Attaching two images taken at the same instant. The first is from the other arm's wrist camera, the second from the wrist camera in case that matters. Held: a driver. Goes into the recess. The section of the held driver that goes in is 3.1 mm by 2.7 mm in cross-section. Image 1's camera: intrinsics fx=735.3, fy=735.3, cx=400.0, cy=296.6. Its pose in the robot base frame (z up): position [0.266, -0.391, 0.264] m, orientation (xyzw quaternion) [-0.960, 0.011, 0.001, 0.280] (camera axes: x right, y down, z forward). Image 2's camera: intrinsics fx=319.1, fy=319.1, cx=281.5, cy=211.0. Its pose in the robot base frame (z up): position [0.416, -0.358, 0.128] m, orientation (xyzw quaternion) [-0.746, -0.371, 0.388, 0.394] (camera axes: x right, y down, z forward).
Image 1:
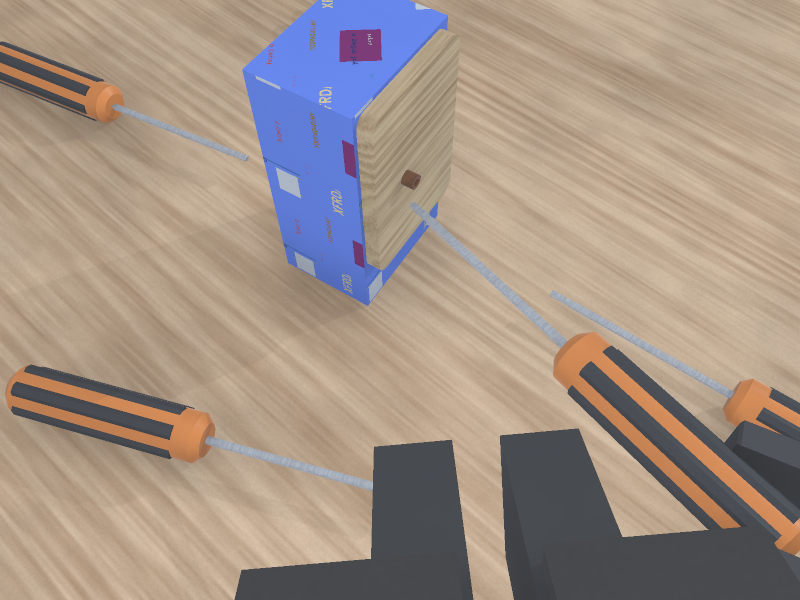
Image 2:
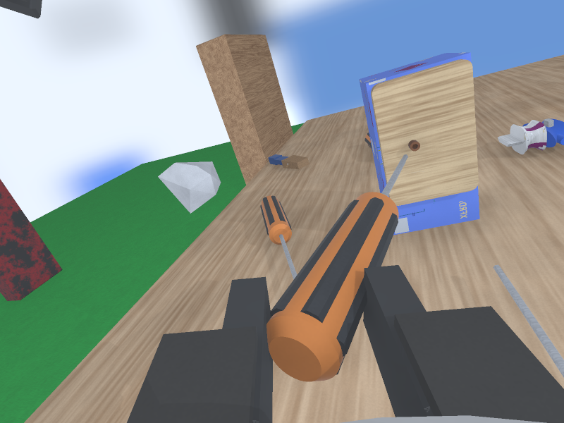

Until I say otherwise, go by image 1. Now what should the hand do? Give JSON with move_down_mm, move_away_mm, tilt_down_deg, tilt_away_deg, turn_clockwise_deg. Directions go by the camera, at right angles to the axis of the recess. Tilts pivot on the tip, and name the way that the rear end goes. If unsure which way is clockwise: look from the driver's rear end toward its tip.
{"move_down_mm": -7.7, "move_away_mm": 0.6, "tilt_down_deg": -14, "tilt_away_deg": 15, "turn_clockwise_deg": -5}
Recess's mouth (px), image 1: [416, 182]
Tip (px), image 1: [412, 204]
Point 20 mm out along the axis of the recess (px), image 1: [465, 205]
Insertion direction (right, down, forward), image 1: [-0.85, -0.45, 0.29]
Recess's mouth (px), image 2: [415, 146]
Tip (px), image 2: [405, 156]
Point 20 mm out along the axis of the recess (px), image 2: [424, 155]
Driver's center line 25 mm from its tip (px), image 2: [398, 169]
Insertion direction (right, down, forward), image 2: [0.12, -0.43, 0.89]
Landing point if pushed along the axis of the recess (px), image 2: [404, 155]
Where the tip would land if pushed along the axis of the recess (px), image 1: [406, 201]
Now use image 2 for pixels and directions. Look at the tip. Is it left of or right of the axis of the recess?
Left
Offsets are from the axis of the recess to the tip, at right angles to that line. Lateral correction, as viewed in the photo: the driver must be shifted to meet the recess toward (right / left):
Right
